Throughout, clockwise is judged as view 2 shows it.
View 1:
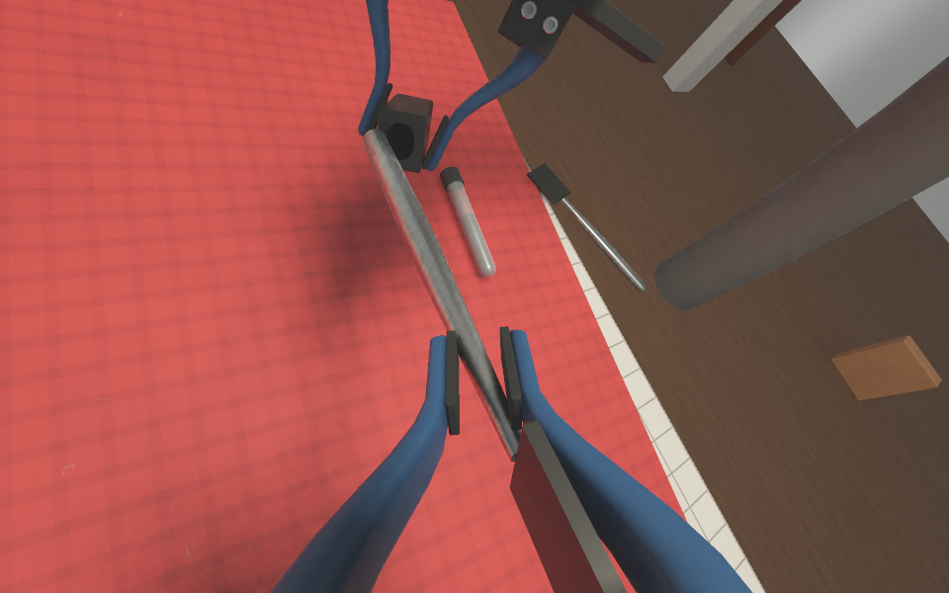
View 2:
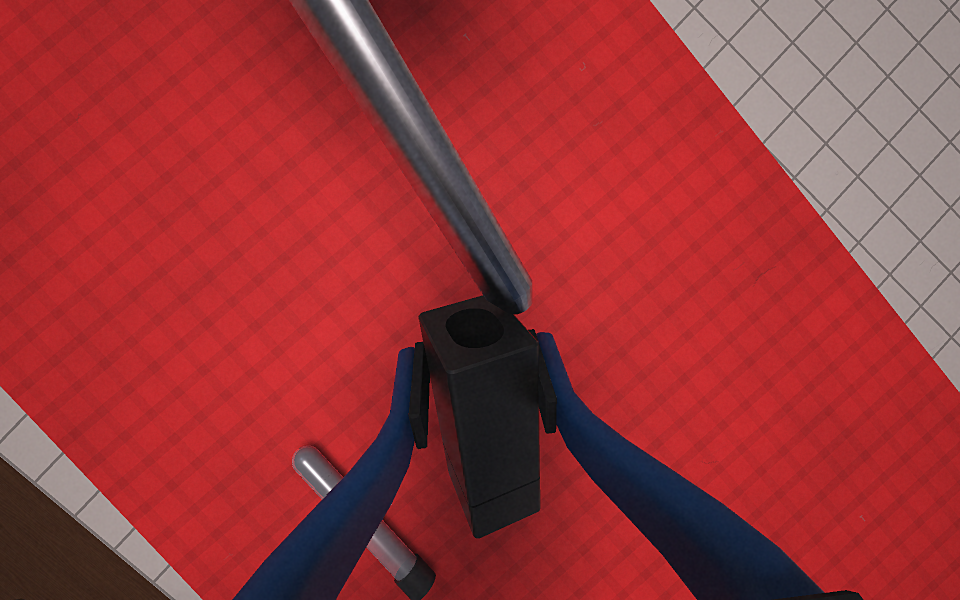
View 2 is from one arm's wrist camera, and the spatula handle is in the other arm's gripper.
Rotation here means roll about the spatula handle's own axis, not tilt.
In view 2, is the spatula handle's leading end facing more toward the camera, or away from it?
Away
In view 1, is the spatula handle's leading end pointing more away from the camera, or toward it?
Away
